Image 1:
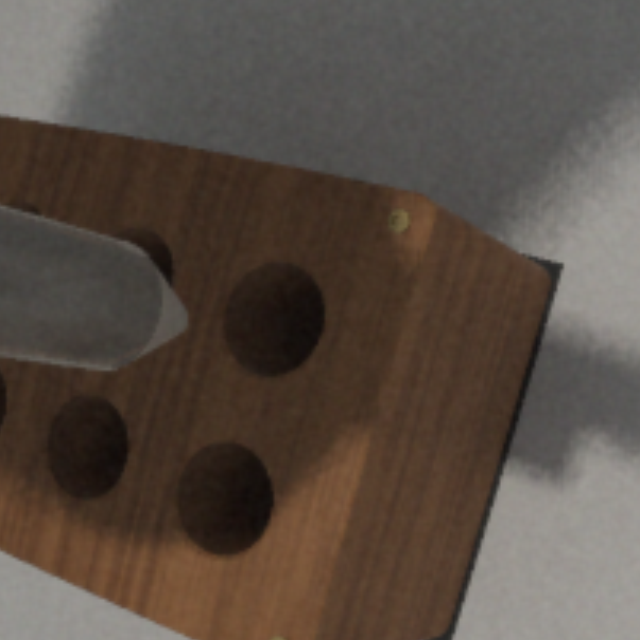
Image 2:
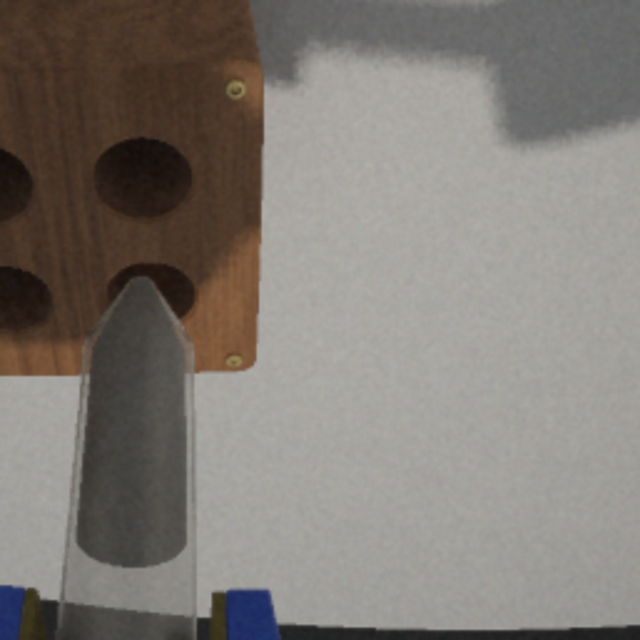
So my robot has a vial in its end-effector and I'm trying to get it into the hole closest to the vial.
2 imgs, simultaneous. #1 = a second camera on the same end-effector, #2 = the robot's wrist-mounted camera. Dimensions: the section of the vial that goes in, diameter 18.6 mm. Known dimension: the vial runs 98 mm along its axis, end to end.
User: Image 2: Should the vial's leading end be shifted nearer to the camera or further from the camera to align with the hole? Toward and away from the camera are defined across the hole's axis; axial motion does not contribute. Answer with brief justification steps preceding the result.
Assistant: Image 2: tip at [141, 285], hole at [142, 181]
Image 1: tip at [176, 320], hole at [270, 318]
Let g be the gap along the axis, d the offset away from image 2's camera, and s the offset to the right in image 2
s ≈ 0.4 mm
In image 2 it looks 19.0 mm out along the axis: 0.59 g + 0.81 d = 19.0
In image 1 it looks 3.9 mm across the axis (down is positive): 1.0 d + 0.1 s = 3.9
Solving: g = 26.9 mm, d = 3.9 mm
Final answer: nearer
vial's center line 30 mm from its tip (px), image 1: [47, 292]
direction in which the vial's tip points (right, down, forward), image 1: [0.39, -0.01, 0.92]
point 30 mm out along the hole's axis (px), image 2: [138, 281]
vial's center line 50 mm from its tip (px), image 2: [132, 518]
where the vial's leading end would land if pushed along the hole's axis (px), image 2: [143, 196]
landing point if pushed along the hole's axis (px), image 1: [264, 339]
